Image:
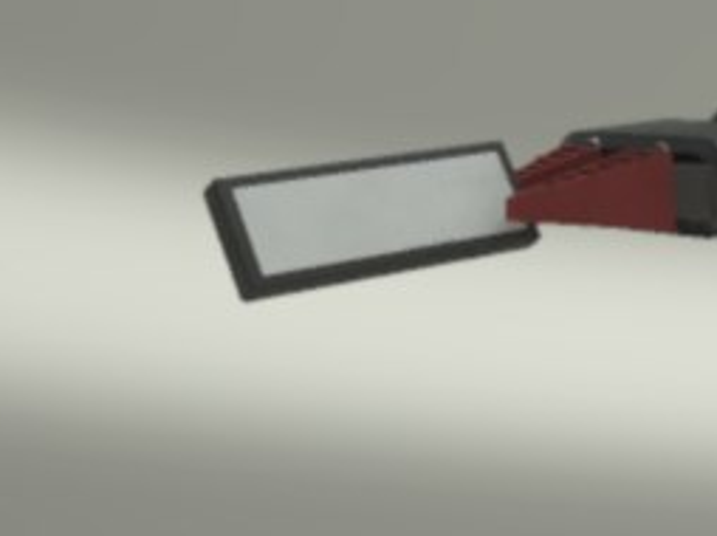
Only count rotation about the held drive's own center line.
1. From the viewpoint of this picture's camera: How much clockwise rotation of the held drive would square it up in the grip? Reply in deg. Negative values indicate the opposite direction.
+30
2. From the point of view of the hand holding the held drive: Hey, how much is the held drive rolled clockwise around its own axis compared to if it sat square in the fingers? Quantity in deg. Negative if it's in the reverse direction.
+30
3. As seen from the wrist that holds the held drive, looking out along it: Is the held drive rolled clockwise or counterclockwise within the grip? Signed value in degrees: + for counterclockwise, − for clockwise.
-30
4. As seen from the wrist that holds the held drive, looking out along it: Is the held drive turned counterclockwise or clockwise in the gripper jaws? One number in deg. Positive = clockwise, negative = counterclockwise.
+30
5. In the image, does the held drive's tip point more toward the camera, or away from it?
Toward
